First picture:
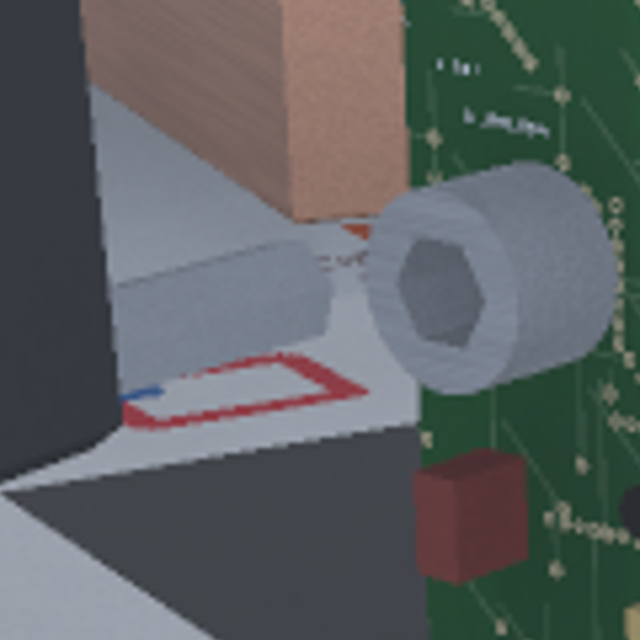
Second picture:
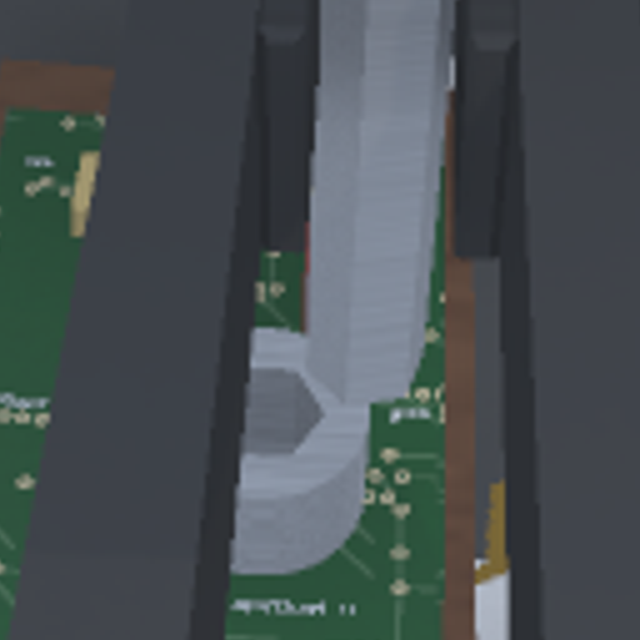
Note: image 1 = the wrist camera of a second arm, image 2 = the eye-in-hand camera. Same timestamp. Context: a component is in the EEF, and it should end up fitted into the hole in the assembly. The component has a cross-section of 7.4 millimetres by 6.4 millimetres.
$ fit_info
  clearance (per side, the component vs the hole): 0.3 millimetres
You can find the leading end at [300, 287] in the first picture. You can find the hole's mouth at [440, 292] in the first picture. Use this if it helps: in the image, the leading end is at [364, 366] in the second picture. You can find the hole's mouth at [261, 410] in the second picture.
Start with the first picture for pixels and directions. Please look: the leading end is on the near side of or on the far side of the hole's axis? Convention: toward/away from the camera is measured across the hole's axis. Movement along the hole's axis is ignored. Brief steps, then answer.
The first picture: leading end at [300, 287], hole at [440, 292]
The second picture: leading end at [364, 366], hole at [261, 410]
Let g be the gap along the axis, d the offset away from the first picture's camera, and s the offset downward in the first picture
s ≈ -2.8 mm
In the first picture it looks 8.7 mm out along the axis: 0.72 g + 0.7 d = 8.7
In the second picture it looks 6.4 mm across the axis (right is positive): 0.96 d - 0.29 s = 6.4
Solving: g = 6.4 mm, d = 5.8 mm
Answer: Far side
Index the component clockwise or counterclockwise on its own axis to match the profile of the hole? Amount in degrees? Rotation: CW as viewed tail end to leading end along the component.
Clockwise, 14°
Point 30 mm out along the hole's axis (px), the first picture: [102, 391]
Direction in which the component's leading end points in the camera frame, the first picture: [0.59, -0.28, 0.76]
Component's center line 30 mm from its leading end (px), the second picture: [386, 25]
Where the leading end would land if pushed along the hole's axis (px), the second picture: [360, 424]
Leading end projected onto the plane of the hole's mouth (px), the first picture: [369, 268]
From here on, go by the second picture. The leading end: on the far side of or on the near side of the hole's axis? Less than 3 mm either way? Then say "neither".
neither
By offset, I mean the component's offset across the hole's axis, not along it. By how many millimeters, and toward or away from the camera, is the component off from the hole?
0.8 mm toward the camera.
